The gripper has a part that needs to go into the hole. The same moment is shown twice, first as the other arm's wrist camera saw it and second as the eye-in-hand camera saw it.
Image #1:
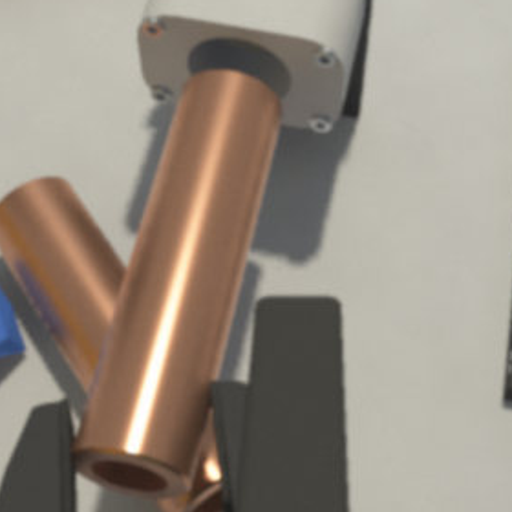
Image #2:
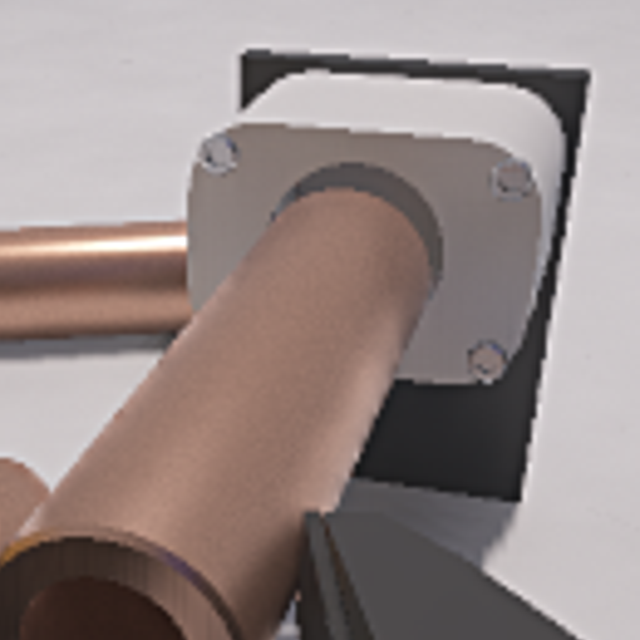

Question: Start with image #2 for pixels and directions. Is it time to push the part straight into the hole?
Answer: Yes. It's lined up and straight, so guide it straight in.
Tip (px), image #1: (232, 103)
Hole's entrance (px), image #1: (239, 72)
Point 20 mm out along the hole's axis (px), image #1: (222, 130)
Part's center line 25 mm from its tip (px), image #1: (211, 177)
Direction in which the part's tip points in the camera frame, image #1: [0.18, -0.81, 0.56]
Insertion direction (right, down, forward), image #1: [0.19, -0.81, 0.55]
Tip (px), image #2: (341, 278)
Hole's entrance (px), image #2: (352, 253)
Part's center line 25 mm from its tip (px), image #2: (305, 336)
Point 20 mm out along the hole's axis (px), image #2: (324, 296)
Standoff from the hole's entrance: 10.3 mm
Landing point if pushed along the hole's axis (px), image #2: (355, 256)
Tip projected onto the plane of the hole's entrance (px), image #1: (240, 74)
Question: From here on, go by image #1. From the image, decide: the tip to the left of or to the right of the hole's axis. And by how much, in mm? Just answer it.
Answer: 0.5 mm right
